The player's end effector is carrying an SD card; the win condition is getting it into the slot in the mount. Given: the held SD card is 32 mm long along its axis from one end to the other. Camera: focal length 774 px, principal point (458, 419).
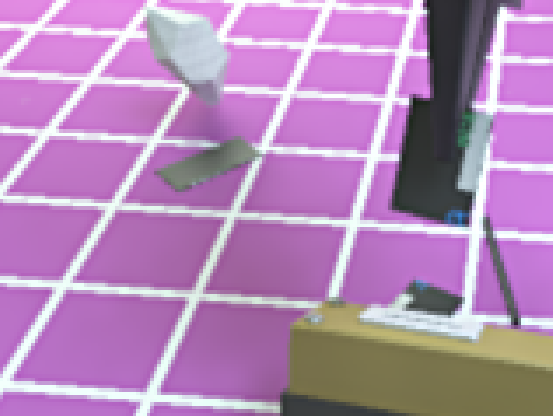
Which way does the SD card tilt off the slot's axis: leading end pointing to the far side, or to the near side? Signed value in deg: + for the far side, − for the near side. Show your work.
If it were straight, the SD card would be seen about 81° from end-on
It's seen about 82° from end-on
Its rear end leans 82 - 81 = 1° to the far side, so its leading end points to the near side
Answer: -1
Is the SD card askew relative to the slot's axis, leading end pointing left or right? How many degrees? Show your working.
Leading end at (429, 219)
10 mm back along its center line: (436, 185)
If it were straight, that would be at (432, 184)
The difference has a component of 3.8 px right
At about 3.49 px/mm, that's 3.8 / 3.49 = 1.1 mm
Its rear end leans asin(1.1 / 10) = 6° that way, so its leading end points left
Answer: left, 6 degrees
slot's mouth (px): (422, 319)
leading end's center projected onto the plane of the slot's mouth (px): (418, 328)
